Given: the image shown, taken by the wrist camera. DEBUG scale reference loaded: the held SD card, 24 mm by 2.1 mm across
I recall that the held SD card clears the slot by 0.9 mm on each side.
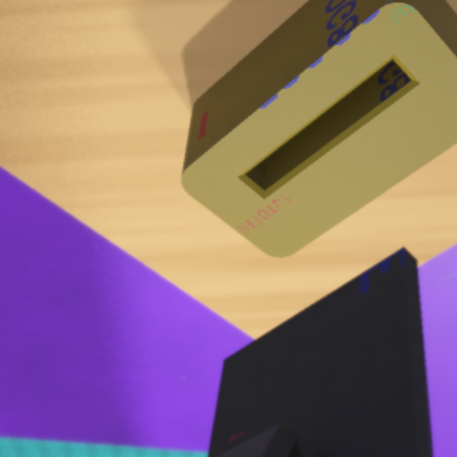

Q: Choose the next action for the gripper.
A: Tilt the held SD card's back end 3.1 degrees right and 3.9 degrees farther from the camera, pivoting on its leading end. Shift the held SD card 1.8 mm right and 2.4 mm farther from the camera. Then slide it straight in.
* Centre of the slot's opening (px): (324, 132)
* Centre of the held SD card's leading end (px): (313, 311)
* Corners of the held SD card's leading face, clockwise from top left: (223, 357), (403, 244), (417, 258), (237, 368)
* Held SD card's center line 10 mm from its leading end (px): (309, 386)
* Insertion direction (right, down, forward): [0.00, -0.74, 0.68]
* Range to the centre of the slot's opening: 10.7 cm
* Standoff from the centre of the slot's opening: 34.3 mm
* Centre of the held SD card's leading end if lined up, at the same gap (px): (332, 326)
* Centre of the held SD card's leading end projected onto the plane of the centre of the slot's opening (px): (309, 117)
